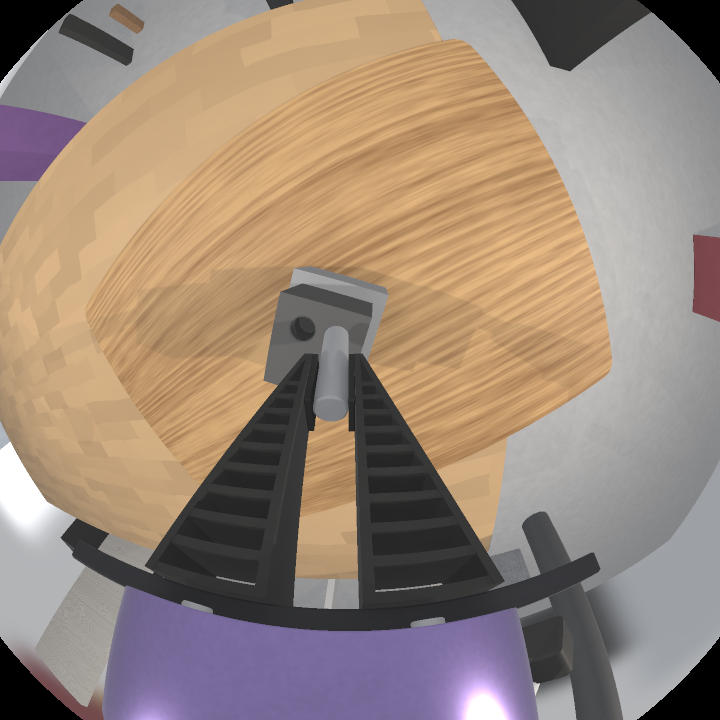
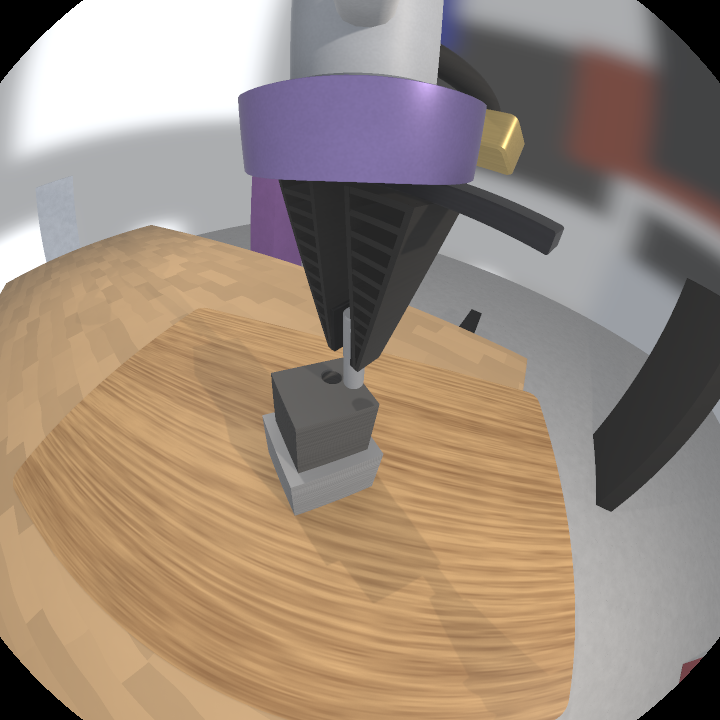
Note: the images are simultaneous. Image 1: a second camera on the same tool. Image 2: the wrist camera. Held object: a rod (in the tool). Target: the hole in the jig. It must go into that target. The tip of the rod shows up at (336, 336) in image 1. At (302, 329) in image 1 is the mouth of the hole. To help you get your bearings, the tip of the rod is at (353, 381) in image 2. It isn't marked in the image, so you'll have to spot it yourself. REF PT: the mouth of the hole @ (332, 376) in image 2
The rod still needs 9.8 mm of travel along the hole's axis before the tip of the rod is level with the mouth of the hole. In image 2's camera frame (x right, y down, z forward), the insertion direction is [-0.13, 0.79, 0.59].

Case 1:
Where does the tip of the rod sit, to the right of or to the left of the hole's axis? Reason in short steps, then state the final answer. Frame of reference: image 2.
Tip at (353, 381), hole at (332, 376)
Gap along the axis ≈ 9.8 mm
Pushed straight in, it lands at (351, 393)
Its miss has a component of 21.5 px to the right
Scale that way ≈ 1.57 px/mm
Offset = 21.5 / 1.57 = 13.7 mm
=> right
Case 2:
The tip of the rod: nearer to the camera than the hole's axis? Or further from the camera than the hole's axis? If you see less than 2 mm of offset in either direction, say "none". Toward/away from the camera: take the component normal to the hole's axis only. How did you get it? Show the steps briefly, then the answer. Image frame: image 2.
Image 2: tip at (353, 381), hole at (332, 376)
Image 1: tip at (336, 336), hole at (302, 329)
Let g be the gap along the axis, d the offset away from image 2's camera, and s the offset to the right in image 2
s ≈ 13.7 mm
In image 2 it looks -1.9 mm out along the axis: 0.76 g + 0.65 d - 0.03 s = -1.9
In image 1 it looks 14.0 mm across the axis (down is positive): -1.0 d + 0.01 s = 14.0
Solving: g = 9.9 mm, d = -13.9 mm
=> nearer
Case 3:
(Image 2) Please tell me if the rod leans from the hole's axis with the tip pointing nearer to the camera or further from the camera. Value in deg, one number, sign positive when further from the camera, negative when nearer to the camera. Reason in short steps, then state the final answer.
Tip at (353, 381)
10 mm back along its center line: (353, 371)
If it were straight, that would be at (355, 368)
The difference has a component of 2.3 px nearer to the camera
At about 1.09 px/mm, that's 2.3 / 1.09 = 2.1 mm
Its rear end leans asin(2.1 / 10) = 12° that way, so its tip points further from the camera
=> 12
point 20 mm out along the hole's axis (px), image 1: (292, 340)
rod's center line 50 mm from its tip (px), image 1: (330, 405)
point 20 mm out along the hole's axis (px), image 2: (334, 351)
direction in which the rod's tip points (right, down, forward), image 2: [-0.04, 0.66, 0.75]
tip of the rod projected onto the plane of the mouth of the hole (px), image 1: (339, 331)
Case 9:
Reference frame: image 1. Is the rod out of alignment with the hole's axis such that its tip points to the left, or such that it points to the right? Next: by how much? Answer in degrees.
left, 5°
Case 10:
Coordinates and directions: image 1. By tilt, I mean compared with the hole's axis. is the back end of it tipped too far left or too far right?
right
